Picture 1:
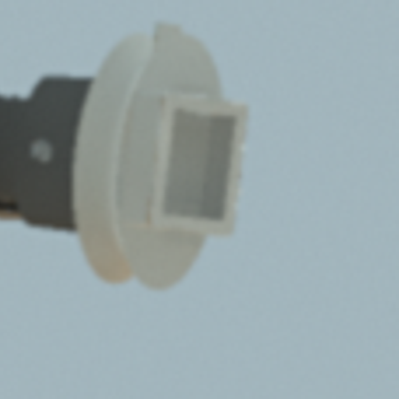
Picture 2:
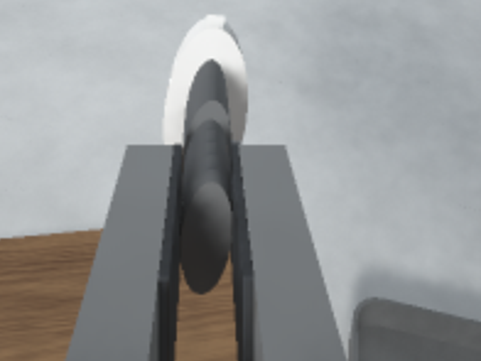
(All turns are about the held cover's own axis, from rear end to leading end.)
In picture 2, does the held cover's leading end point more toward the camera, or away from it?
away
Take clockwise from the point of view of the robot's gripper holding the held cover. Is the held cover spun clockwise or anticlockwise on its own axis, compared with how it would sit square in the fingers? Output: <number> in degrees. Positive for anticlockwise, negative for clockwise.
-7
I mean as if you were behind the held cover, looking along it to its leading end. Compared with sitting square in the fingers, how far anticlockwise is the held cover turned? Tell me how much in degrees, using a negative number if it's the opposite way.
-7
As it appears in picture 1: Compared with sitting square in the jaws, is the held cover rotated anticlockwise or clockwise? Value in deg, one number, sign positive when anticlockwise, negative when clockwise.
7
